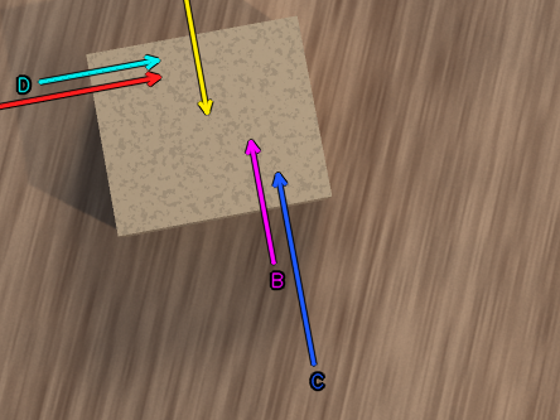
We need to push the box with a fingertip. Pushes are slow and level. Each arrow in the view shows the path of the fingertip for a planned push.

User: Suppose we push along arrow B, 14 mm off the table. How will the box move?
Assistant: It slides, and turns counterclockwise by about 20° (seen from above).
